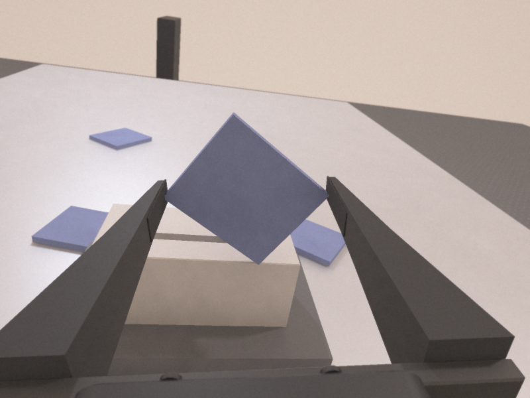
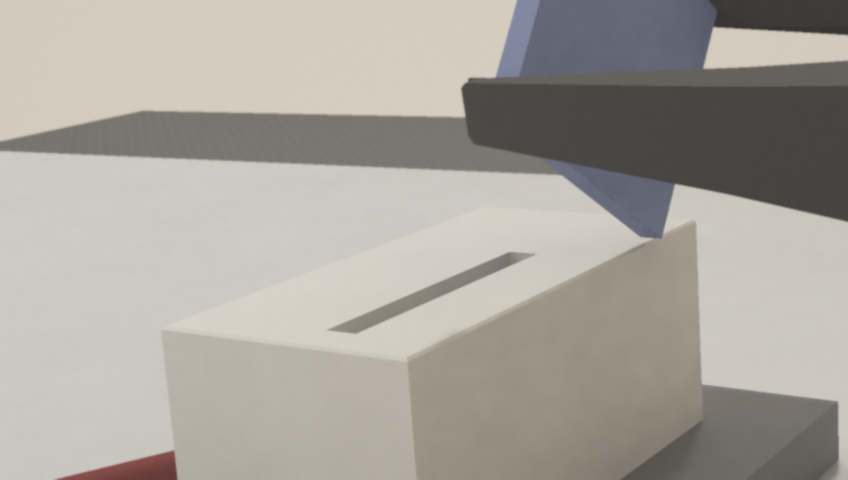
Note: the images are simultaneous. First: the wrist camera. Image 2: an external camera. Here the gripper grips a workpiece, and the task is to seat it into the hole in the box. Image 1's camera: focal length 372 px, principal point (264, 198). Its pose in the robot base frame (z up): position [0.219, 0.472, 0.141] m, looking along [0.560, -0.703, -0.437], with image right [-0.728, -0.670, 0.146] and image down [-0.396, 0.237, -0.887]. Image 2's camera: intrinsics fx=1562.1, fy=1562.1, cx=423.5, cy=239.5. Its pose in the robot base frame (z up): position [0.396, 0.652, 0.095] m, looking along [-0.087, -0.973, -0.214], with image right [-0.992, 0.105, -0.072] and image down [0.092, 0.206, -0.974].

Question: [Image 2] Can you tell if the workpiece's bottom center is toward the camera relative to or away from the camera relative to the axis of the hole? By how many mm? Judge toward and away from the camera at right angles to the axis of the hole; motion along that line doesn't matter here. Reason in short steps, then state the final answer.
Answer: Image 2: bottom at (579, 181), hole at (439, 289)
Image 1: bottom at (213, 230), hole at (172, 236)
Let g be the gap along the axis, d the offset away from image 2's camera, and s the offset to the right in image 2
s ≈ 28.0 mm
In image 2 it looks 18.8 mm out along the axis: 0.97 g + 0.24 d - 0.01 s = 18.8
In image 1 it looks 19.9 mm across the axis (right is positive): 0.88 d + 0.47 s = 19.9
Solving: g = 17.8 mm, d = 7.7 mm
Answer: away, 7.7 mm
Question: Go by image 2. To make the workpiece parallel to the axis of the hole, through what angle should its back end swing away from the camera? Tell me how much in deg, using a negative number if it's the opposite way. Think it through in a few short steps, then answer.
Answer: If it were straight, the workpiece would be seen about 79° from end-on
It's seen about 108° from end-on
Its back end leans 108 - 79 = 29° away from the camera, so its bottom points toward the camera
Answer: -29
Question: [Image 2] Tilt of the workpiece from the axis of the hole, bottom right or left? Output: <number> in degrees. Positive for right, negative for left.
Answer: -18
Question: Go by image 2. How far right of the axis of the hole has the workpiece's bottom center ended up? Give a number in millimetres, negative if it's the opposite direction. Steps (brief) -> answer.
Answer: Bottom at (579, 181), hole at (439, 289)
Gap along the axis ≈ 17.7 mm
Pushed straight in, it lands at (584, 270)
Its miss has a component of 145.1 px right
Scale that way ≈ 5.18 px/mm
Offset = 145.1 / 5.18 = 28.0 mm
Answer: 28.0
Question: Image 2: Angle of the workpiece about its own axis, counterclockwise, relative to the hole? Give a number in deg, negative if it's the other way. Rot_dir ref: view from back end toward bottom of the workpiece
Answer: -4
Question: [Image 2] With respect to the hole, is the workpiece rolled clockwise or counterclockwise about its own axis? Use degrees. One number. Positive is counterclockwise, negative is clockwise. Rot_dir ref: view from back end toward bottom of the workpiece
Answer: -4
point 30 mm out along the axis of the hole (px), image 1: (175, 189)
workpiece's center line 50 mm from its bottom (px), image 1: (279, 160)
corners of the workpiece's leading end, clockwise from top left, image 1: (164, 193), (258, 259), (258, 265), (162, 198)
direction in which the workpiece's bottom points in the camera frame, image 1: [-0.66, 0.69, 0.29]
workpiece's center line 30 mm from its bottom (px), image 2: (615, 41)
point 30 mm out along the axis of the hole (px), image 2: (428, 134)
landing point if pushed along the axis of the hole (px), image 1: (210, 259)
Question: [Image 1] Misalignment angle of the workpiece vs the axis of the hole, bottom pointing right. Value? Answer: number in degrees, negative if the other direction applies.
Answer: -33
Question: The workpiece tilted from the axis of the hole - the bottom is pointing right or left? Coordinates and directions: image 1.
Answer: left
